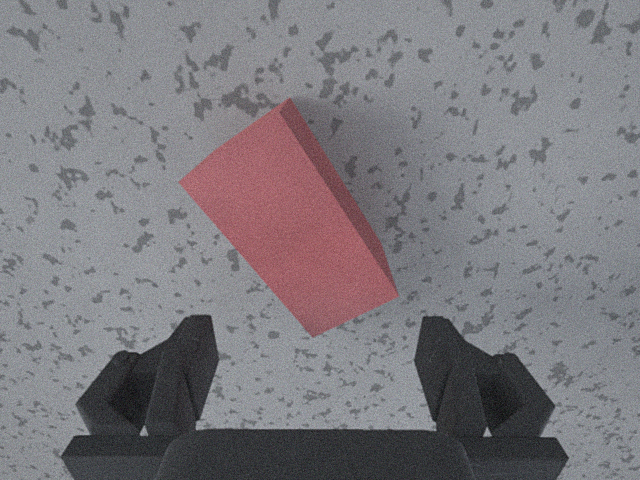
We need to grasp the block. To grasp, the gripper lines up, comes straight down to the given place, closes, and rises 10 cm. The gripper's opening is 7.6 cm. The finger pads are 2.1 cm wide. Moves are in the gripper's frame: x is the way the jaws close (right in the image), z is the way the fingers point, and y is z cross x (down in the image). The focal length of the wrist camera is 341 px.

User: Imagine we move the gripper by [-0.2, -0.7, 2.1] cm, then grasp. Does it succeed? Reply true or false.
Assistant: false
